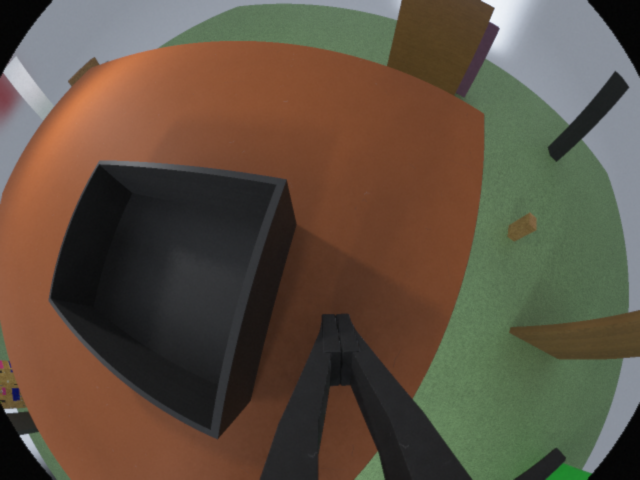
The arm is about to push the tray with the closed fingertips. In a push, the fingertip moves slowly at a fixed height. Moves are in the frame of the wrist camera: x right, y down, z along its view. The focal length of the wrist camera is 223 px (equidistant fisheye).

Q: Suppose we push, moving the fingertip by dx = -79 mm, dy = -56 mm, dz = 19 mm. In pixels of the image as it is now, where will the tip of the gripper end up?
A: [219, 235]

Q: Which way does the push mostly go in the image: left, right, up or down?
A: left

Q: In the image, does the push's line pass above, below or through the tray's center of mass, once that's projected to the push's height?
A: Above it

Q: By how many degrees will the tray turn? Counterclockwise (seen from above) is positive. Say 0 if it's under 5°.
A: 14
